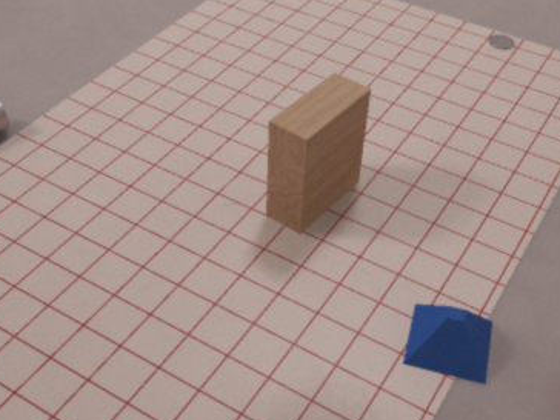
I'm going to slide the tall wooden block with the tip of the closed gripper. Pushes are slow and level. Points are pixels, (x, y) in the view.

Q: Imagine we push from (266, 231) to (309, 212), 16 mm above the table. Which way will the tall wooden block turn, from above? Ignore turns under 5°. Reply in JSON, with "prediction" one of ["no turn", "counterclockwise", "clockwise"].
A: {"prediction": "counterclockwise"}
